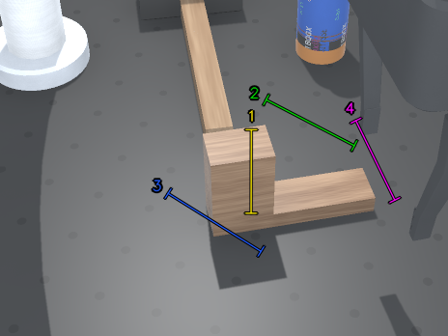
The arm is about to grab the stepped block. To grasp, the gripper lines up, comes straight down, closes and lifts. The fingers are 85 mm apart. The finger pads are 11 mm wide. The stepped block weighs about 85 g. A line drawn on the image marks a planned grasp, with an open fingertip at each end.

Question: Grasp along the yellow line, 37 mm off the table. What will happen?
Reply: It's held firmly, and lifts cleanly.
